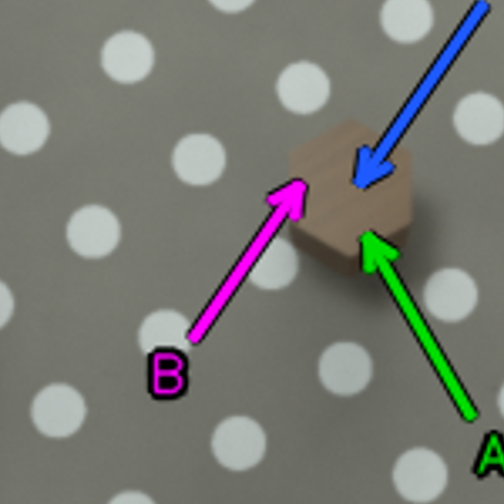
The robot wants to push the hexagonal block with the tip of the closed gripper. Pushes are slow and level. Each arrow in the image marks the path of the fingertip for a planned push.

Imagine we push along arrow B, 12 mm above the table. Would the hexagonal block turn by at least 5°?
Yes
